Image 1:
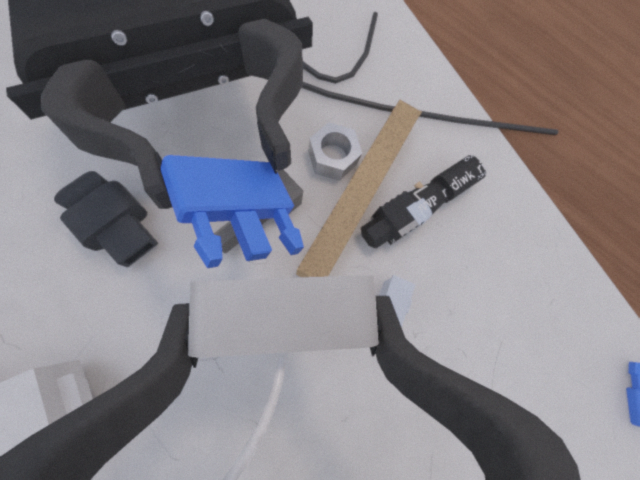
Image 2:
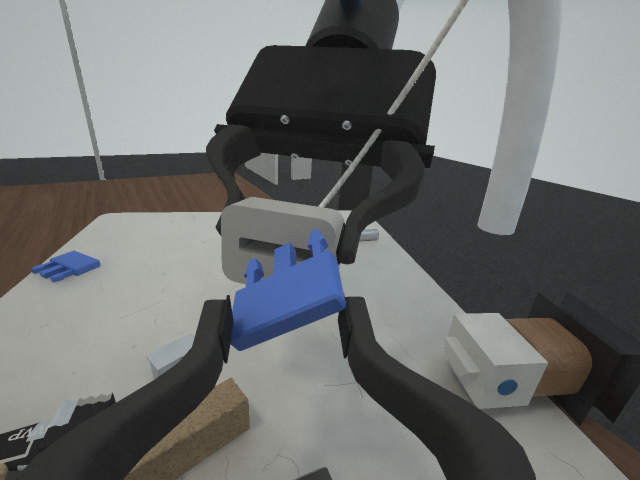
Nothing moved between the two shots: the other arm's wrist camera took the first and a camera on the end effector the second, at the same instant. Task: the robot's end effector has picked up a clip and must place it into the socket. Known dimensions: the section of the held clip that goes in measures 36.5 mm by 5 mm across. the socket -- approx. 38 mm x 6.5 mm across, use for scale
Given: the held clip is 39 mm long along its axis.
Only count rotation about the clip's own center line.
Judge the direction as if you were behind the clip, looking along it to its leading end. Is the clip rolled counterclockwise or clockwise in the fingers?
Counterclockwise
